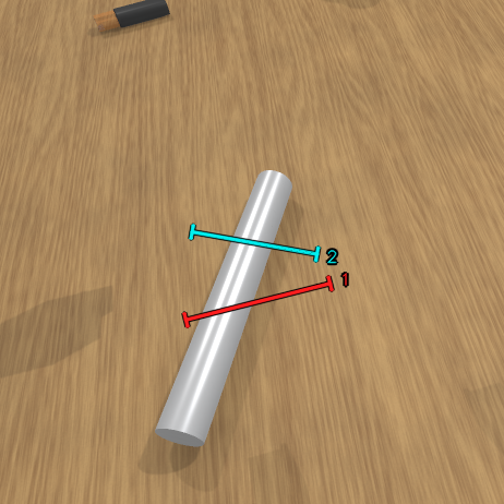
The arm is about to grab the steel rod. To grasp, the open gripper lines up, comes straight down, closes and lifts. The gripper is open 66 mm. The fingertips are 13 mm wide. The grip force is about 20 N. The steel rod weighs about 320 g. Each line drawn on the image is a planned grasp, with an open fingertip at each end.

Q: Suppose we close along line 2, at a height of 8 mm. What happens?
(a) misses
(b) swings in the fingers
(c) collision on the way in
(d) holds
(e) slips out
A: d
